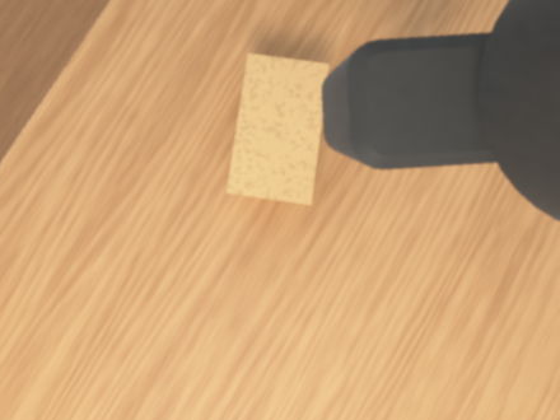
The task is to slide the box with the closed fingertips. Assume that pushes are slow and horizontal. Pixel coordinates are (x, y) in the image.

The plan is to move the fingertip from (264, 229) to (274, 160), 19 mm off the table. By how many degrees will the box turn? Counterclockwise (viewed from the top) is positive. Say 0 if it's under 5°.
0
